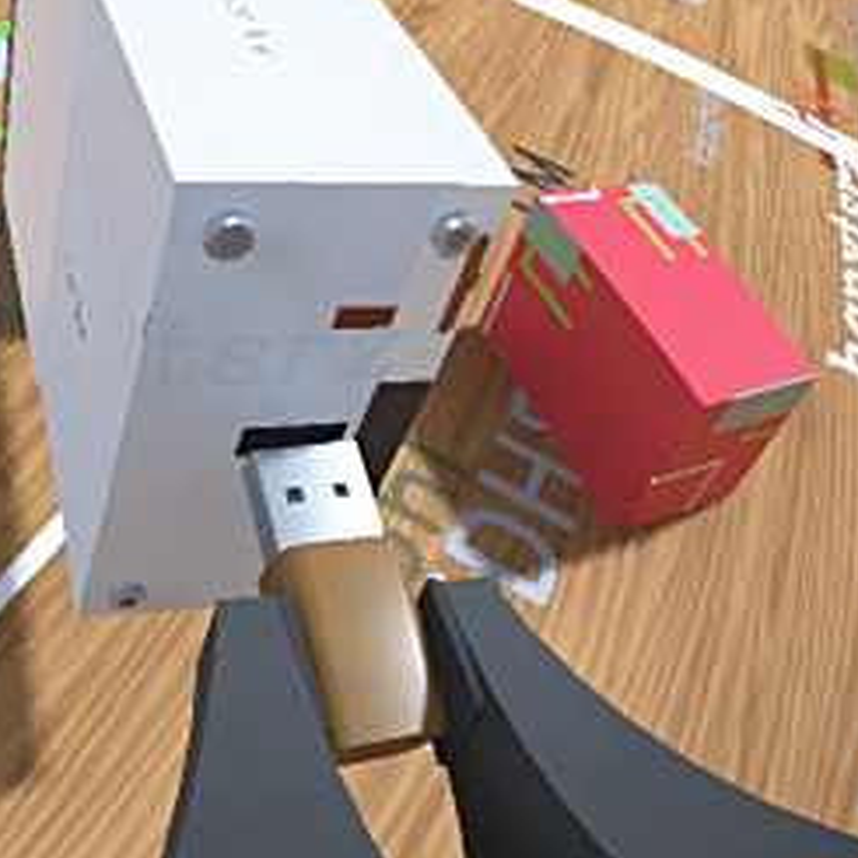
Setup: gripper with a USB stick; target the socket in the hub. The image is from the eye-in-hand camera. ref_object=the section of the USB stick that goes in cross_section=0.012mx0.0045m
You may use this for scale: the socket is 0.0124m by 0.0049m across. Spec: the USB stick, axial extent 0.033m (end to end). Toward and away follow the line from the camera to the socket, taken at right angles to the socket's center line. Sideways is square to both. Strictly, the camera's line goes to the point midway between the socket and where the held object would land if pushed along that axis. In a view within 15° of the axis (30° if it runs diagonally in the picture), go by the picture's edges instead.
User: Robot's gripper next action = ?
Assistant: Tilt the USB stick's back end 2° right and 9° toward the camera, pivoting on its tip. Then guide it straight in.
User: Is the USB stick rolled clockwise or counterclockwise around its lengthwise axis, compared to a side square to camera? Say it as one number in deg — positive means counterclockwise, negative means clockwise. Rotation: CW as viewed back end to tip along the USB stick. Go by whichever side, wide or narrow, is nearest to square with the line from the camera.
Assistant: -26
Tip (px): [297, 455]
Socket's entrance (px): [291, 440]
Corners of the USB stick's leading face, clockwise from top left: [251, 449], [354, 439], [340, 460], [239, 471]
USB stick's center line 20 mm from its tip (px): [345, 630]
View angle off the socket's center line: 54°
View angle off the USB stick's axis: 64°
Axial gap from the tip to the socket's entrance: 2 mm
